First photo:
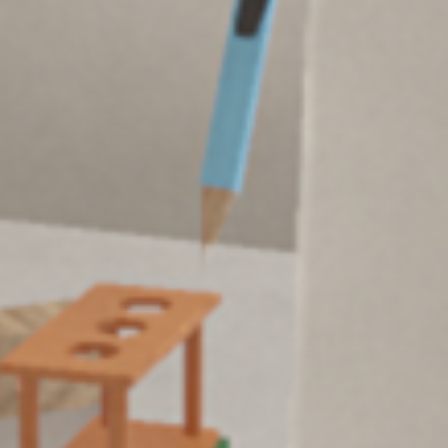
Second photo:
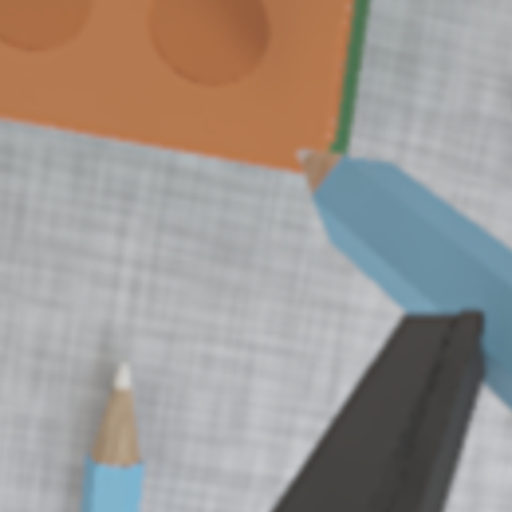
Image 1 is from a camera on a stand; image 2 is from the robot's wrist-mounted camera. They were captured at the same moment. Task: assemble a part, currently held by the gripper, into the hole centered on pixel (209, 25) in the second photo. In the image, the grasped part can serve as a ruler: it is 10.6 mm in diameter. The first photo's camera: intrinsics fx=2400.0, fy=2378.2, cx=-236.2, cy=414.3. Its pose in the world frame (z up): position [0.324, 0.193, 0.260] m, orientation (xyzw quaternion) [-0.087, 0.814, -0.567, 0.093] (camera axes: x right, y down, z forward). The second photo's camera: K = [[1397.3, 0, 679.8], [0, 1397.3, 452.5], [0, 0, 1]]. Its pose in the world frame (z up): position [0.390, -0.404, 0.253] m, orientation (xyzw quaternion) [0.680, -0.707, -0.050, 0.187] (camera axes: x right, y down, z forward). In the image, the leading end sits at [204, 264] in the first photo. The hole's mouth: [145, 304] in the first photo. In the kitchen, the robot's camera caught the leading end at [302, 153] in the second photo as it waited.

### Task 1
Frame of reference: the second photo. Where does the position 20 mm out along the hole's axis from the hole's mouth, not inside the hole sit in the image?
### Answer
[186, 34]

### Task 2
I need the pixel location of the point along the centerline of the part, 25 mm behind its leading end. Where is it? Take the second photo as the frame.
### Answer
[379, 217]

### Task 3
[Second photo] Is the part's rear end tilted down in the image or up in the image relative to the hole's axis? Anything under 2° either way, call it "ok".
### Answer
Down

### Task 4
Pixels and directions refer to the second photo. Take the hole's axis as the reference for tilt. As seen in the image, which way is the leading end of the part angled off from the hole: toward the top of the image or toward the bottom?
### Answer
top

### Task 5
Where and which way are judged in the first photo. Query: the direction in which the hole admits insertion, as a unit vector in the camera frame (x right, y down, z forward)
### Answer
[0.05, 0.94, 0.34]

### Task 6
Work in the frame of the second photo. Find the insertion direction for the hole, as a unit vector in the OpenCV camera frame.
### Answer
[-0.20, -0.33, 0.92]

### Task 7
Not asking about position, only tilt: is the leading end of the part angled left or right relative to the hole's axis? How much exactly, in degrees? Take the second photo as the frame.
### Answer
19.9° left

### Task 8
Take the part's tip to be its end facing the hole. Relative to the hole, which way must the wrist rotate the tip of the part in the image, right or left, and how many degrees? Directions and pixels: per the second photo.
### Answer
Right, 19.9 degrees

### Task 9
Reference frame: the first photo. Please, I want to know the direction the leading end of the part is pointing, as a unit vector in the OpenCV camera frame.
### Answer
[-0.18, 0.98, 0.04]

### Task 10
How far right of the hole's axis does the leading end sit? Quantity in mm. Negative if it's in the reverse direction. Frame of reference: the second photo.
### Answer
9.6

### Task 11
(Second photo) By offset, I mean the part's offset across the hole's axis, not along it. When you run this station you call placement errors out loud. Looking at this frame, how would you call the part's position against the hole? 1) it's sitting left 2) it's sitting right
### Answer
2

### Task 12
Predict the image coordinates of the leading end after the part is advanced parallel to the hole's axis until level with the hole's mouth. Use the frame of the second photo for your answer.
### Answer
[305, 145]

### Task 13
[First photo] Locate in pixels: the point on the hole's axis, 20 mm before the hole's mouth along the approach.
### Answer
[145, 227]

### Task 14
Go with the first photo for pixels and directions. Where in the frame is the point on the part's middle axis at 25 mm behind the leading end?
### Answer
[223, 166]

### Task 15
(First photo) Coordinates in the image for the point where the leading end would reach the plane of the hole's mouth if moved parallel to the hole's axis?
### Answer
[204, 294]

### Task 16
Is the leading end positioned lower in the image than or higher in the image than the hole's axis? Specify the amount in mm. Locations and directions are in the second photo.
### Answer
13.8 mm lower
